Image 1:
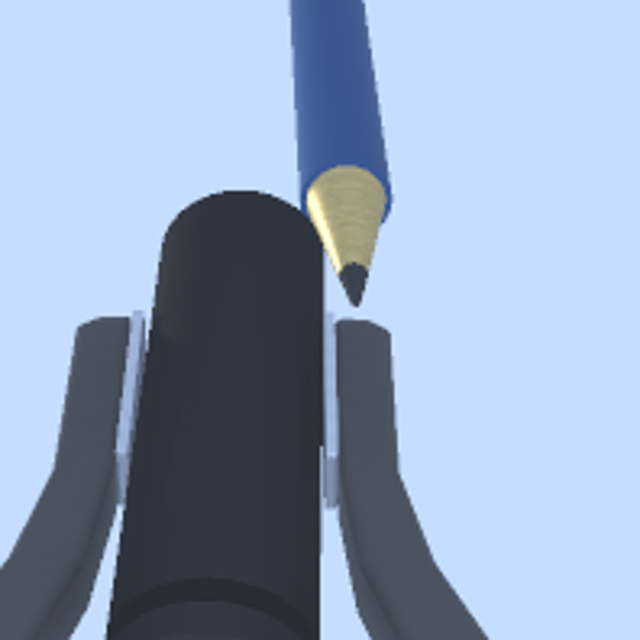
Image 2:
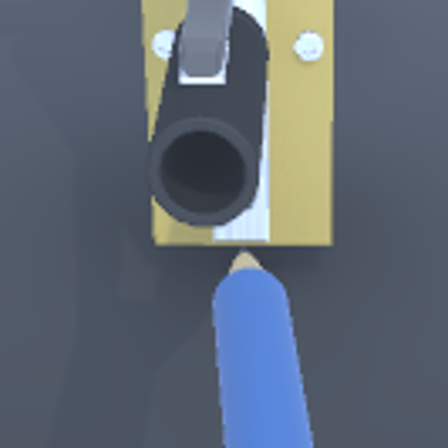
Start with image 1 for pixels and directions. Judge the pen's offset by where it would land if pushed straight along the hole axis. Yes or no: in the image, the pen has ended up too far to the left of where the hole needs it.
No
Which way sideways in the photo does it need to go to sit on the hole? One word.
left
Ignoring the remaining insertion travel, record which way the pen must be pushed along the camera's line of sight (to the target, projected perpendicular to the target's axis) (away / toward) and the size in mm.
Toward, 4.6 mm
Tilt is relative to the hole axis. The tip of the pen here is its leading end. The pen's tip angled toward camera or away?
toward
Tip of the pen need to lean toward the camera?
No
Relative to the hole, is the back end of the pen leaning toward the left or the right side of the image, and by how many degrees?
Toward the left side, 2 degrees
